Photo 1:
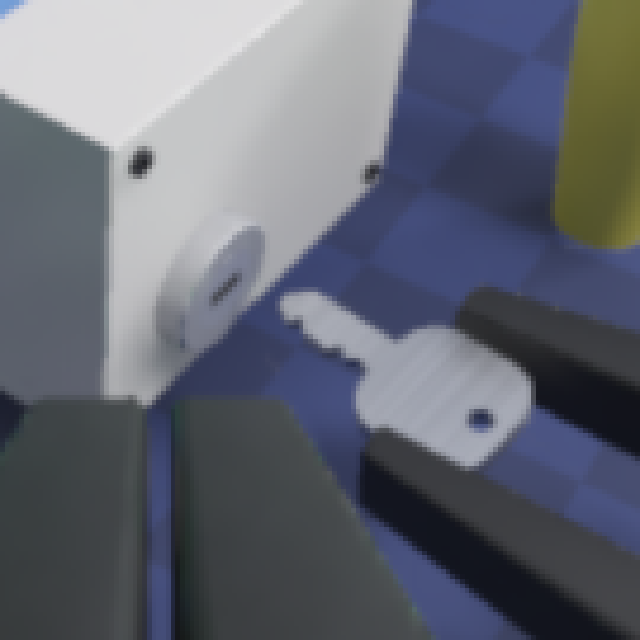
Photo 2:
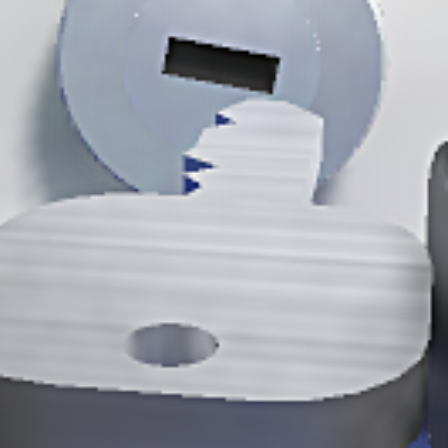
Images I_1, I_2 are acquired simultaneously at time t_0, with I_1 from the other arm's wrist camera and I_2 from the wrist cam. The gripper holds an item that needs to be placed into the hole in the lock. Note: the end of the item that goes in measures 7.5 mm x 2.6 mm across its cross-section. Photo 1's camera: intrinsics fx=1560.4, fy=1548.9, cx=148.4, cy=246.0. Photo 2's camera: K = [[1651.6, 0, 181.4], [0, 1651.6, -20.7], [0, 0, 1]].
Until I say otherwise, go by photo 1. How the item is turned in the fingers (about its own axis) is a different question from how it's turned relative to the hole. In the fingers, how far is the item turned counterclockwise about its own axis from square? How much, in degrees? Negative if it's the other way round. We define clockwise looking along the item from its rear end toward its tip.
0
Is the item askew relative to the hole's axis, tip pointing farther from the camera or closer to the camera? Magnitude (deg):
farther, 7°
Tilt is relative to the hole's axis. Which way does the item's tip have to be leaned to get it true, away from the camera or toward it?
Toward
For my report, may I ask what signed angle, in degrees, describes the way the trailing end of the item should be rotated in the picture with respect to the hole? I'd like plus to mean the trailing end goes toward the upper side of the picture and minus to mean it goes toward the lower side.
+4°
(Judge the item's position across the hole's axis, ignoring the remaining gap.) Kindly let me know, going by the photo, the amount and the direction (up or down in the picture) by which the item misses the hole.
Up, 2.5 mm
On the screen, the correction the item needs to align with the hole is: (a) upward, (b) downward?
(b) downward
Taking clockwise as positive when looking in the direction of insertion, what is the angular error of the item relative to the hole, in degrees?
-11°
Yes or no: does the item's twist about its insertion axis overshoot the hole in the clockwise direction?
No
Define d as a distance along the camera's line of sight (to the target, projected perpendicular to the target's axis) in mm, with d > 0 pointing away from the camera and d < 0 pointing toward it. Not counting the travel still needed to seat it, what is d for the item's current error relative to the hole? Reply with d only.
1.8
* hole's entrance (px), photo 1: [225, 288]
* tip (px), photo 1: [285, 303]
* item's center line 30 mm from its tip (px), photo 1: [447, 406]
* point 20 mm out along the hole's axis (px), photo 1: [336, 349]
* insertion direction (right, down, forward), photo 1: [-0.80, -0.44, 0.41]
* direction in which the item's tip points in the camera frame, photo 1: [-0.71, -0.47, 0.52]
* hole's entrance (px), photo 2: [221, 65]
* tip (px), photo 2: [266, 119]
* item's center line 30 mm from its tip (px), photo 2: [191, 325]
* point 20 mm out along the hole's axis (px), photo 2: [214, 189]
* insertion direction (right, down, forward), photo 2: [0.04, -0.30, 0.95]
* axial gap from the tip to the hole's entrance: 0.0090 m
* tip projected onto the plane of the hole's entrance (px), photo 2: [265, 69]
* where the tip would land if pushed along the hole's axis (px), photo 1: [236, 276]
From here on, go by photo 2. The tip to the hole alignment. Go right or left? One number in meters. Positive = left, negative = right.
+0.0030
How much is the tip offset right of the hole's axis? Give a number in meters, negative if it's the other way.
+0.0030
